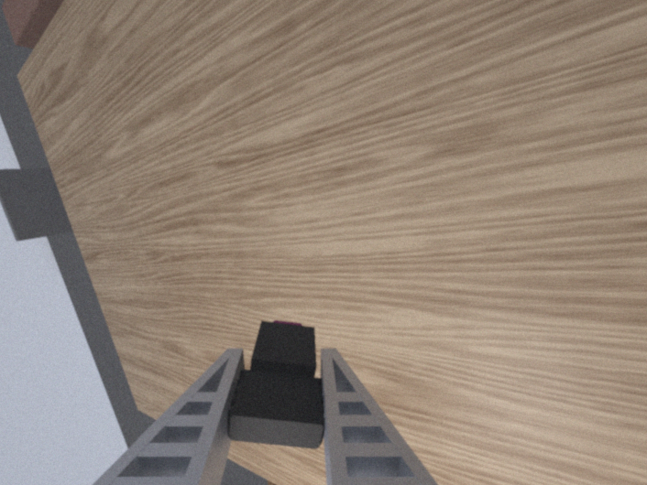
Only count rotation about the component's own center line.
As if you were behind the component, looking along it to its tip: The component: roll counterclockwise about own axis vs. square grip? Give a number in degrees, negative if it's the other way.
-8
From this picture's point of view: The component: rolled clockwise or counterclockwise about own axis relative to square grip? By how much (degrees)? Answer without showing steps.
clockwise, 8°
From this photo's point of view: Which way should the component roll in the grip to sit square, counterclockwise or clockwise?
counterclockwise
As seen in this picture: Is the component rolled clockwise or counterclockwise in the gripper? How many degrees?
clockwise, 8°
